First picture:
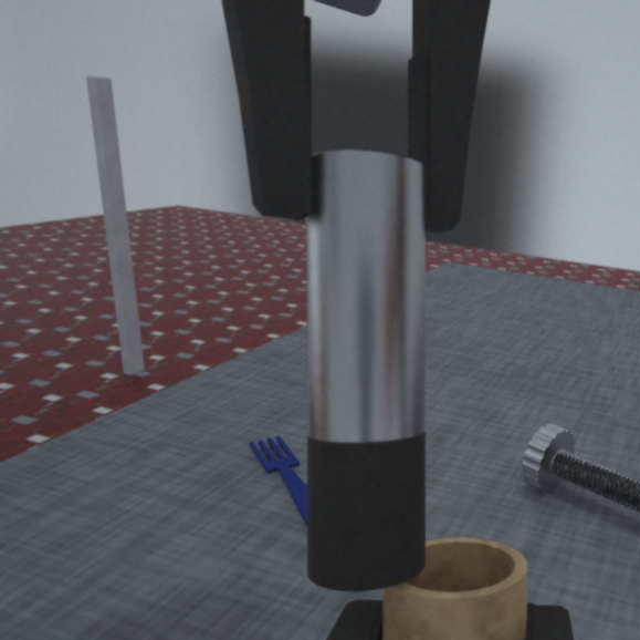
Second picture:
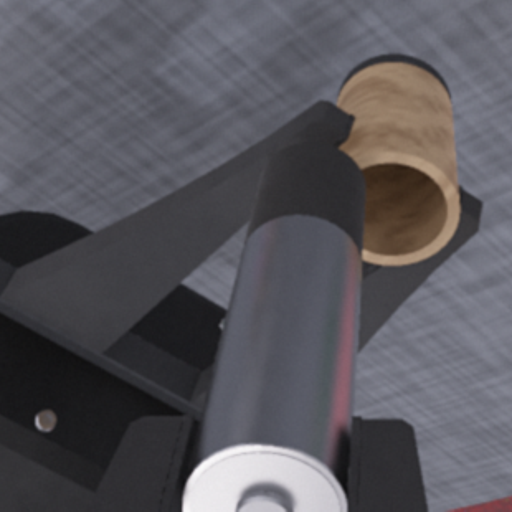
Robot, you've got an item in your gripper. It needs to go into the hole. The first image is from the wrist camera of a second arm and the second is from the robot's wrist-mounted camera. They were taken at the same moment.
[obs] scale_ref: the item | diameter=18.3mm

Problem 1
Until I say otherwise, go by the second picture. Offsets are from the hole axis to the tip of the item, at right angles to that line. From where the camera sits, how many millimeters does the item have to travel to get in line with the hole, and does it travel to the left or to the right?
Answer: 13.8 mm, to the right

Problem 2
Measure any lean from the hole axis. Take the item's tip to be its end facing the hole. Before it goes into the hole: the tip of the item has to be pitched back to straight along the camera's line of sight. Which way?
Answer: Toward the lens

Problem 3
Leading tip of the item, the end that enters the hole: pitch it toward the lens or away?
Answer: Toward the lens

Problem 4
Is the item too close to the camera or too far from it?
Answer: Too close

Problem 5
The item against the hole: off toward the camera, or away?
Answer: toward the camera

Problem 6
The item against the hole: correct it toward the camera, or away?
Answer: away
